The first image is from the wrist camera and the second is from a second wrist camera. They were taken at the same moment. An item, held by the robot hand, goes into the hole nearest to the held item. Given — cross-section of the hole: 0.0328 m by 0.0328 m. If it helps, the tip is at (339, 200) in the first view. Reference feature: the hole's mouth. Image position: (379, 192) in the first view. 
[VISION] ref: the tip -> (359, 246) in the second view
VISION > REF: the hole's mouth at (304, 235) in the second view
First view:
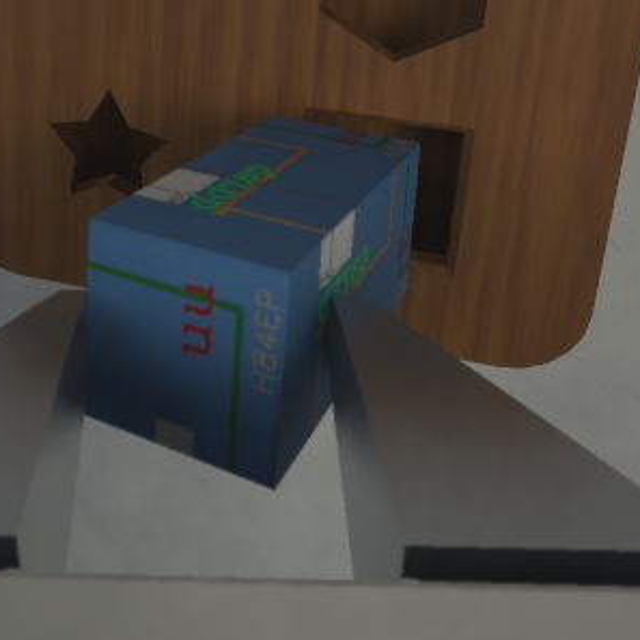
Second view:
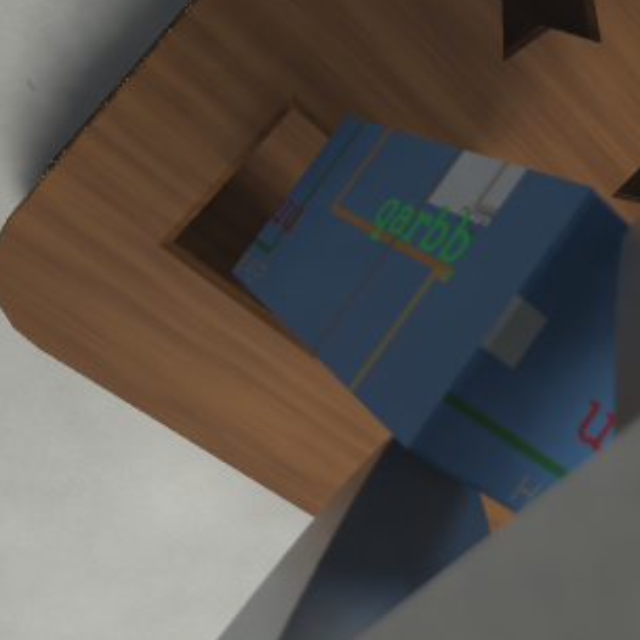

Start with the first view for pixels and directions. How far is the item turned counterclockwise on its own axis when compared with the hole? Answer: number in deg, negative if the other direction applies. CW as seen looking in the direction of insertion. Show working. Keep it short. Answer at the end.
Across its tip, its midline runs from (272, 185) to (411, 216)
Matched to the hole, that would run from (272, 182) to (410, 219)
So it's rolled about 2° counterclockwise
Answer: 2
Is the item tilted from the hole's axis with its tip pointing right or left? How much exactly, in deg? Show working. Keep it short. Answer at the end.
Tip at (339, 200)
50 mm back along its center line: (239, 292)
If it were straight, that would be at (312, 346)
The difference has a component of 80.0 px left
At about 6.41 px/mm, that's 80.0 / 6.41 = 12.5 mm
Its back end leans asin(12.5 / 50) = 14° that way, so its tip points right
Answer: right, 14°
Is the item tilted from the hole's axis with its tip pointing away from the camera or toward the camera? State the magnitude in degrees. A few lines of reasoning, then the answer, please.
Tip at (339, 200)
50 mm back along its center line: (239, 292)
If it were straight, that would be at (312, 346)
The difference has a component of 29.8 px toward the camera
At about 5.44 px/mm, that's 29.8 / 5.44 = 5.5 mm
Its back end leans asin(5.5 / 50) = 6° that way, so its tip points away from the camera
Answer: away, 6°
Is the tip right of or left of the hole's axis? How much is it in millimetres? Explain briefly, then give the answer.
Tip at (339, 200), hole at (379, 192)
Gap along the axis ≈ 14.8 mm
Pushed straight in, it lands at (344, 169)
Its miss has a component of 37.5 px left
Scale that way ≈ 4.61 px/mm
Offset = 37.5 / 4.61 = 8.1 mm
Answer: left, 8.1 mm
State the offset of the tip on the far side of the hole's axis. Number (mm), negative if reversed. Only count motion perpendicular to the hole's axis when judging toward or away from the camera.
-4.1
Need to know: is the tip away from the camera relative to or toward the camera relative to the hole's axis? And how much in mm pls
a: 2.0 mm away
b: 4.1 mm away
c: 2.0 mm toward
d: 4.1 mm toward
d
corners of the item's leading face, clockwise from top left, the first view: (276, 118), (417, 144), (404, 286), (267, 250)
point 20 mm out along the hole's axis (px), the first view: (375, 237)
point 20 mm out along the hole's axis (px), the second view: (310, 275)
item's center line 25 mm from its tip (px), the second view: (419, 283)
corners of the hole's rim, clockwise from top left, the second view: (294, 109), (427, 228), (313, 347), (172, 244)
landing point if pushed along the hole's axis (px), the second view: (350, 219)
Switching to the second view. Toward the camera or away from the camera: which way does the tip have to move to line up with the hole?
away
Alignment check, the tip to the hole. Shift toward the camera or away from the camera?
away
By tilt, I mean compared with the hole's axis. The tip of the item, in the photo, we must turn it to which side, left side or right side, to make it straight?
right
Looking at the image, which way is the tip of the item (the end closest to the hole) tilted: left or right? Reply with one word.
left
